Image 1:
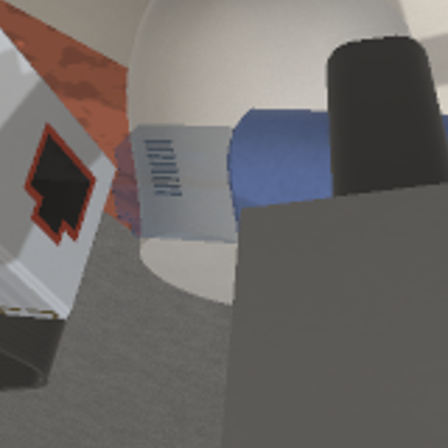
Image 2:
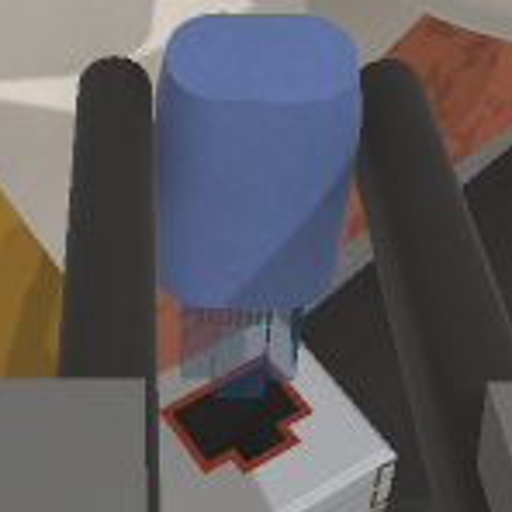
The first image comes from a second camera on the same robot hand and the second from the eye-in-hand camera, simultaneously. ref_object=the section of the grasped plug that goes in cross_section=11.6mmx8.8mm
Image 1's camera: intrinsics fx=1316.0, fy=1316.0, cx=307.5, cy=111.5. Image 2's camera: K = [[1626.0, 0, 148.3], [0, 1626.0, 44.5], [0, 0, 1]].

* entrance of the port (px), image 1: (61, 183)
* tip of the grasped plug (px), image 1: (134, 180)
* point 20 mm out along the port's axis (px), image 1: (212, 190)
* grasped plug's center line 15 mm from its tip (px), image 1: (251, 185)
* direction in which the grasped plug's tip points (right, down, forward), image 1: [-0.93, -0.02, 0.36]
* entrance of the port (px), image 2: (235, 411)
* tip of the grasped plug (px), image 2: (235, 353)
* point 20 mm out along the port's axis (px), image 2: (246, 297)
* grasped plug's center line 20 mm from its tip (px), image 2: (246, 229)
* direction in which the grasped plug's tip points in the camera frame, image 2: [-0.01, 0.71, 0.70]
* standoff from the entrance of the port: 0.97 cm
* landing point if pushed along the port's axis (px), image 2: (230, 406)
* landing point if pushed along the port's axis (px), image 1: (63, 176)

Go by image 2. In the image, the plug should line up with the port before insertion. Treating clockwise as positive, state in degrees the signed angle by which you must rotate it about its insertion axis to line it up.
-32.5°

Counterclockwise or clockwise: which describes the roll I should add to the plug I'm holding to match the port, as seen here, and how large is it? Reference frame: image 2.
Counterclockwise, 32.5°.

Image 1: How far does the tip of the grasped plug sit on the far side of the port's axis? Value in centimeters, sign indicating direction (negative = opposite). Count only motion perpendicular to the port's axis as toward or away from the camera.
0.03
